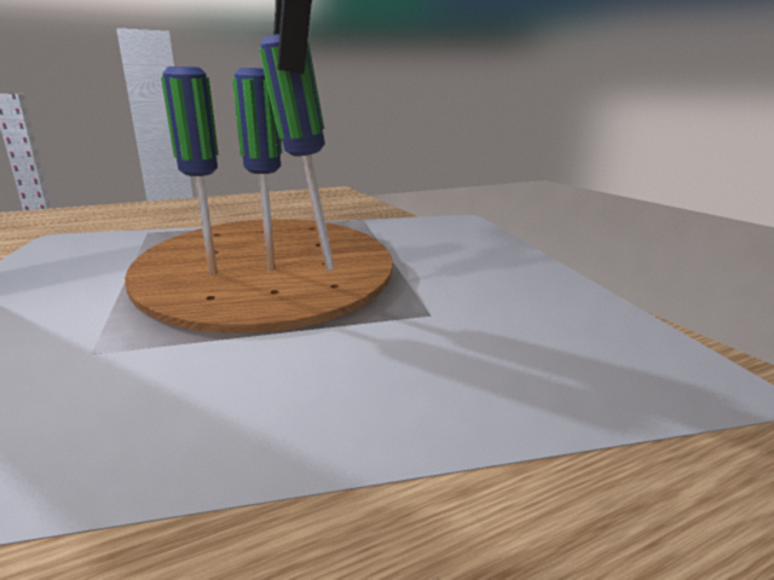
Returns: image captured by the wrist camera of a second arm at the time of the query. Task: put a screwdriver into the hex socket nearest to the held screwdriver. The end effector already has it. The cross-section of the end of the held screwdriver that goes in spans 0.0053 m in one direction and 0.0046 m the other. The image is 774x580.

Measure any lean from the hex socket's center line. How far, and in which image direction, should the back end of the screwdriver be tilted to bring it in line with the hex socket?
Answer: 9° to the right
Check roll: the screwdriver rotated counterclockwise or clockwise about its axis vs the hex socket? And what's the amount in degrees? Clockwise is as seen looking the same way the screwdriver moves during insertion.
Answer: Can't tell exactly from this view: somewhere between 31° clockwise and 33° counterclockwise. A closer look or another angle would help.
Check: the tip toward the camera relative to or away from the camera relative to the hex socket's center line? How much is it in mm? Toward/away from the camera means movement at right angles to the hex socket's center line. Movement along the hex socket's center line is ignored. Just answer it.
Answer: Toward, 0.4 mm
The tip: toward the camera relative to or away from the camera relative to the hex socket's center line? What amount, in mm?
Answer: Toward, 0.4 mm
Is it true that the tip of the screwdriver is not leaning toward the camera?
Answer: Yes
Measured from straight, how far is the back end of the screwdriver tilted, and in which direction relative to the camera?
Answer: 2°, toward the camera
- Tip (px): (329, 268)
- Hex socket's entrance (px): (335, 286)
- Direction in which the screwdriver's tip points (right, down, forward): [0.13, 0.87, 0.48]
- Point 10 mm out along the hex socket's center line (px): (334, 271)
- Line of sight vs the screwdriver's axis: 65°
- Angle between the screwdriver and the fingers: 18°
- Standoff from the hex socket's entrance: 12.1 mm
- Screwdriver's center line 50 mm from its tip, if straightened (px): (327, 186)
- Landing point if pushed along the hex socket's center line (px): (330, 286)
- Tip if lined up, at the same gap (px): (334, 268)
